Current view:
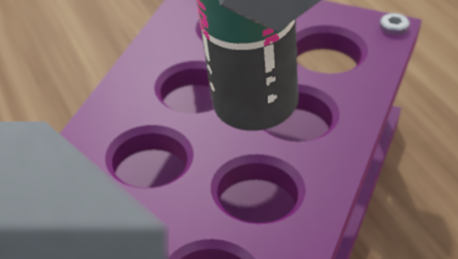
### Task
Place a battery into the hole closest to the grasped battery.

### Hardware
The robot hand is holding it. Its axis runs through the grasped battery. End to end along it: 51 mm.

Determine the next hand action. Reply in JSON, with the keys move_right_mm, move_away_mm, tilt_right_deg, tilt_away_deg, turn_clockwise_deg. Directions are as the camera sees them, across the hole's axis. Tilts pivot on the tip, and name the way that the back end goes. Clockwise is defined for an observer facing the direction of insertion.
{"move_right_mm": 1.2, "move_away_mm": 2.7, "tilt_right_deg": 5, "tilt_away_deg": 5, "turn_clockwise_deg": 0}

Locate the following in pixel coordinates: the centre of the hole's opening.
(257, 187)

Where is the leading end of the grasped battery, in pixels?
(255, 100)

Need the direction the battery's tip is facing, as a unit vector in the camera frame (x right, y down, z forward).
[0.18, 0.63, 0.75]

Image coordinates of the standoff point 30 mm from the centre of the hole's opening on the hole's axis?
(263, 67)

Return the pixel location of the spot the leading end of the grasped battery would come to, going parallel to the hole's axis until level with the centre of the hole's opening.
(251, 197)

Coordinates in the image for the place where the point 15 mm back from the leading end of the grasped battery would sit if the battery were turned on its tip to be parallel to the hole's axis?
(258, 28)
